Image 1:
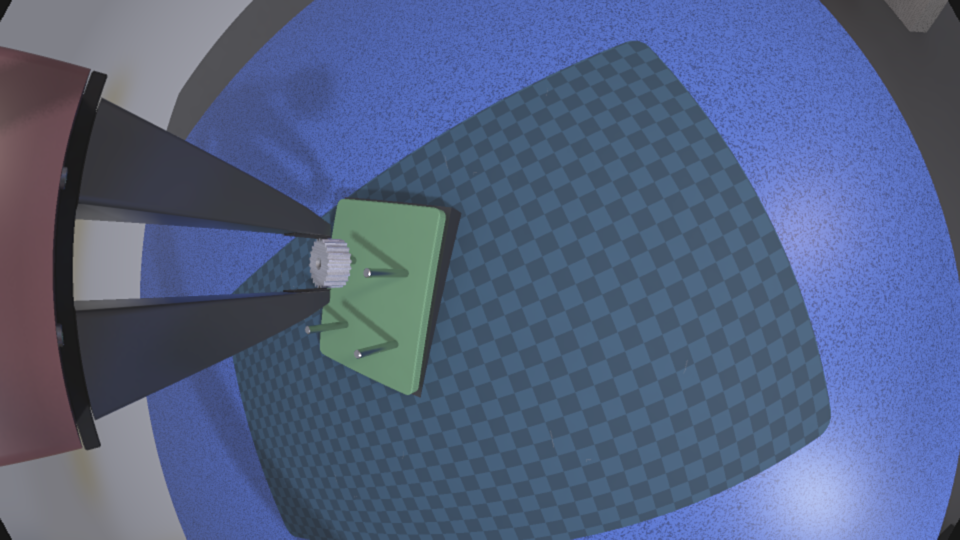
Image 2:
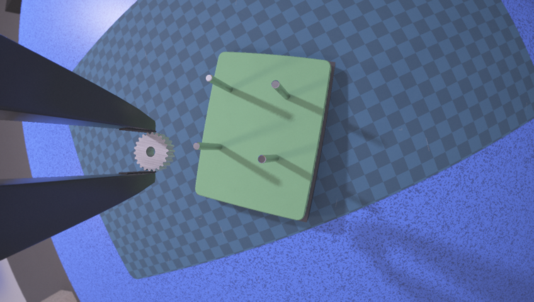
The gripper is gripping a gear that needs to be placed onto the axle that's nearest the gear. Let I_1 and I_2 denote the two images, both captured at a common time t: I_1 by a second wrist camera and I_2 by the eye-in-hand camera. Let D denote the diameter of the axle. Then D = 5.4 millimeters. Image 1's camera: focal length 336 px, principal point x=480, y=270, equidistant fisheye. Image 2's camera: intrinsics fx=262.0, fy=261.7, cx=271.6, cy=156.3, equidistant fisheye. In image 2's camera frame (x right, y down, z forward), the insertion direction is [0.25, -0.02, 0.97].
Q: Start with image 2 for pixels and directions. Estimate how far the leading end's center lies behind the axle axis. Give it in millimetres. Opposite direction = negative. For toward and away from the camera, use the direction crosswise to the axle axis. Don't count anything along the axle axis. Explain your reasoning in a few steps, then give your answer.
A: Image 2: leading end at x=158, y=152, axle at x=195, y=145
Image 1: leading end at x=340, y=263, axle at x=366, y=272
Let g be the gap along the axis, d the offset away from image 2's camera, and s the offset downward in image 2
s ≈ 4.6 mm
In image 2 it looks 23.7 mm out along the axis: 0.52 g + 0.86 d - 0.02 s = 23.7
In image 1 it looks 12.8 mm out along the axis: 0.68 g - 0.73 d - 0.02 s = 12.8
Solving: g = 29.5 mm, d = 9.8 mm
=> 9.8
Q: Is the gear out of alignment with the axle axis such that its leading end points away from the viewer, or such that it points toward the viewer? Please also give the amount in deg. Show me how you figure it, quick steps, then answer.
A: Leading end at x=158, y=152
10 mm back along its center line: x=151, y=151
If it were straight, that would be at x=147, y=152
The difference has a component of 3.3 px toward the viewer
At about 1.25 px/mm, that's 3.3 / 1.25 = 2.6 mm
Its back end leans asin(2.6 / 10) = 15° that way, so its leading end points away from the viewer
=> Away, 15°
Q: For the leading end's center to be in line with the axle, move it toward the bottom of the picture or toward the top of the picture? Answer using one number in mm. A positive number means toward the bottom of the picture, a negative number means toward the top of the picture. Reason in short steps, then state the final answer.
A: Leading end at x=158, y=152, axle at x=195, y=145
Gap along the axis ≈ 29.7 mm
Pushed straight on, it lands at x=184, y=152
Its miss has a component of 6.5 px toward the bottom of the picture
Scale that way ≈ 1.42 px/mm
Offset = 6.5 / 1.42 = 4.6 mm
=> -4.6
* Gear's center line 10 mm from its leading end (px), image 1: x=321, y=263
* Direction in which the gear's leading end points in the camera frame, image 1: [0.63, -0.01, 0.78]
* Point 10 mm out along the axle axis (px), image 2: x=188, y=145
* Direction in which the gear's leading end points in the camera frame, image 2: [-0.02, 0.01, 1.00]
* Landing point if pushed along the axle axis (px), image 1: x=379, y=265
